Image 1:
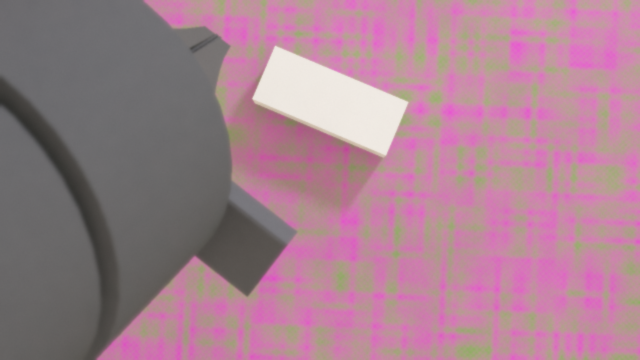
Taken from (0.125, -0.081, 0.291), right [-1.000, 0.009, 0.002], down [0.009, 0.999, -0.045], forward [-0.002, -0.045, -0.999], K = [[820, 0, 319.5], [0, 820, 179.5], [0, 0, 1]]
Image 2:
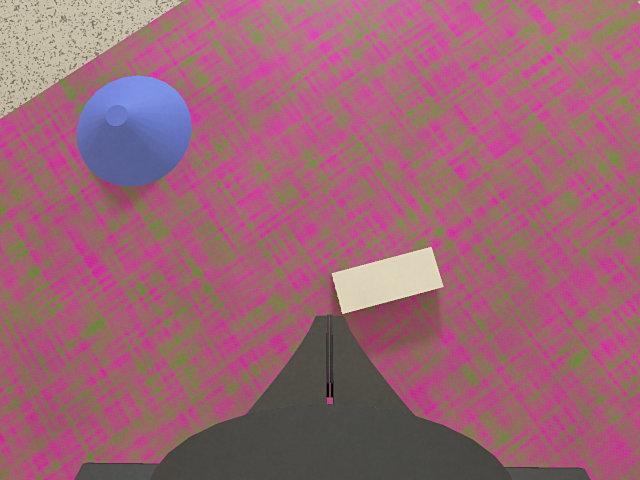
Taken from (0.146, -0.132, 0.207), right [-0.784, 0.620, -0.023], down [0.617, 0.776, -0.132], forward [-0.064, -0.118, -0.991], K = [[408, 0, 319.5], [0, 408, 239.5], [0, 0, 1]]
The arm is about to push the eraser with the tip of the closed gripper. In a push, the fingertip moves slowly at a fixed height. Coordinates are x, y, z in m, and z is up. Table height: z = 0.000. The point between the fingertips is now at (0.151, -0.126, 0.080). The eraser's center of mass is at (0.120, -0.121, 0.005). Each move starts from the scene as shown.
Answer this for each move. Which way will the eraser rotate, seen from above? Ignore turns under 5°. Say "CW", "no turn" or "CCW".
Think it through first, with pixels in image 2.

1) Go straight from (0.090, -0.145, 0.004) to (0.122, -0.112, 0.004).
Center of mass: (385, 280)
Path: (401, 205) to (394, 296)
Looking along the push, its line passes 0.005 m left of the center of mass.
Pushing on the left turns it clockwise.
Answer: CW

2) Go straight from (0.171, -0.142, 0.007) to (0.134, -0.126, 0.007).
Center of mass: (385, 280)
Path: (277, 311) to (357, 289)
Looking along the push, its line passes 0.001 m right of the center of mass.
That leaves almost no lever to turn it.
Answer: no turn

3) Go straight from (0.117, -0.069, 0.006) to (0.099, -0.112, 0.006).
Center of mass: (385, 280)
Path: (460, 361) to (432, 266)
Looking along the push, its line passes 0.024 m right of the center of mass.
Pushing on the right turns it counterclockwise.
Answer: CCW

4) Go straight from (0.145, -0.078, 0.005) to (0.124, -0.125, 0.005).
Center of mass: (385, 280)
Path: (403, 382) to (374, 277)
Looking along the push, its line passes 0.005 m left of the center of mass.
Pushing on the left turns it clockwise.
Answer: CW

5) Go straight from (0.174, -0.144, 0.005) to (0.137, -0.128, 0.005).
Center of mass: (385, 280)
Path: (270, 311) to (350, 289)
The line of the push goes through the center of mass.
That leaves almost no lever to turn it.
Answer: no turn

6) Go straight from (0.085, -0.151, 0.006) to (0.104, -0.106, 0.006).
Center of mass: (385, 280)
Path: (402, 187) to (430, 283)
Looking along the push, its line passes 0.021 m left of the center of mass.
Pushing on the left turns it clockwise.
Answer: CW
